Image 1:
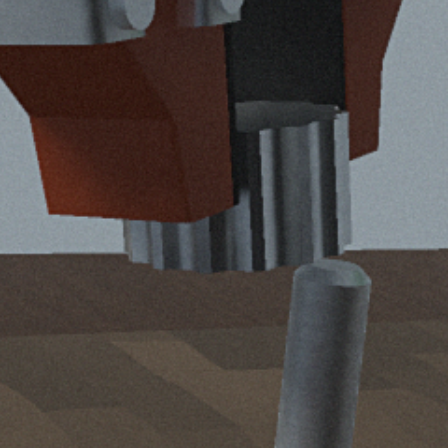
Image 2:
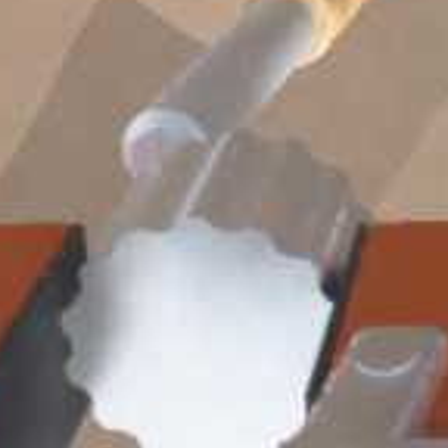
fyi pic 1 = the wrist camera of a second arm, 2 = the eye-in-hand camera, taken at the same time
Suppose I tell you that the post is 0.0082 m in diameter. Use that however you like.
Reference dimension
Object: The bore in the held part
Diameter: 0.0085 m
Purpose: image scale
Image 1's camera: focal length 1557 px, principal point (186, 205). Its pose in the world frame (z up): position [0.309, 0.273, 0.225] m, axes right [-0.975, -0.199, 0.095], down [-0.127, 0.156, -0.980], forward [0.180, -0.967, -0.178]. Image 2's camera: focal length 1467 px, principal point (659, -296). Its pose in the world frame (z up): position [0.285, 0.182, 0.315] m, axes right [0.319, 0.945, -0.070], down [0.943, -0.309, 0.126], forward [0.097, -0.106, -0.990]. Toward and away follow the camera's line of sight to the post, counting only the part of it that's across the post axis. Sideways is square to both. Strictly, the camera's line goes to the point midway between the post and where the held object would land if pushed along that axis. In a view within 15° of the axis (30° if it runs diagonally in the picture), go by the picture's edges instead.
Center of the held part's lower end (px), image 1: (237, 246)
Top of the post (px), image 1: (334, 264)
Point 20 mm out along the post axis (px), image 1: (355, 77)
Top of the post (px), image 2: (159, 157)
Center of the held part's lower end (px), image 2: (248, 245)
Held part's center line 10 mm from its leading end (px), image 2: (217, 317)
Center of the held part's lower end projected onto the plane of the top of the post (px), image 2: (255, 235)
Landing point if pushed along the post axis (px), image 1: (236, 263)

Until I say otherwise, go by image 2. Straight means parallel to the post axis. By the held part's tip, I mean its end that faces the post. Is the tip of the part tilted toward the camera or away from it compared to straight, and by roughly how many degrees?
Toward the camera, 2.4°

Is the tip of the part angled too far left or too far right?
Too far left

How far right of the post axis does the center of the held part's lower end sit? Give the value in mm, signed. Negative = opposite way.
11.2

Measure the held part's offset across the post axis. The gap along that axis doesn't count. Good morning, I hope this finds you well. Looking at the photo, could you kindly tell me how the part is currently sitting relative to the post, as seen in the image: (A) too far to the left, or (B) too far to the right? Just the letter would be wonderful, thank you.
B
